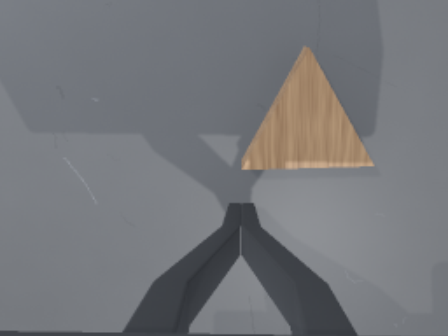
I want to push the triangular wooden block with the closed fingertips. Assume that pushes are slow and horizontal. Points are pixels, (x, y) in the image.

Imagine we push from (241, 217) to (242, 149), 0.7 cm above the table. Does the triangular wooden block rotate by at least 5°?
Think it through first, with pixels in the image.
In the image, it goes mostly up.
The center of mass is at (305, 126).
The push's line passes left of the center of mass.
Pushing up, left of the center of mass, turns it clockwise.
Answer: Yes.
